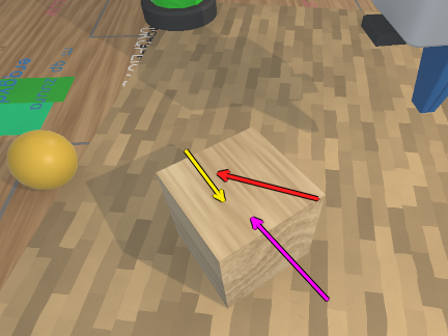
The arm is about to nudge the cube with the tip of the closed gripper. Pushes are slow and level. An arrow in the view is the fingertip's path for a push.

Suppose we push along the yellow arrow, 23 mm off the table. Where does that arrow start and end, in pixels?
From [186, 151] to [222, 199]

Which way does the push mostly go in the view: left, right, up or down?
down

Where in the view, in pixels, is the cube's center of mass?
[240, 216]

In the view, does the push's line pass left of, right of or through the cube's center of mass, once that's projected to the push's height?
Through it

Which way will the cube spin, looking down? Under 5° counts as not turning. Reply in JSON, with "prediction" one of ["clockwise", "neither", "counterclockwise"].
{"prediction": "neither"}
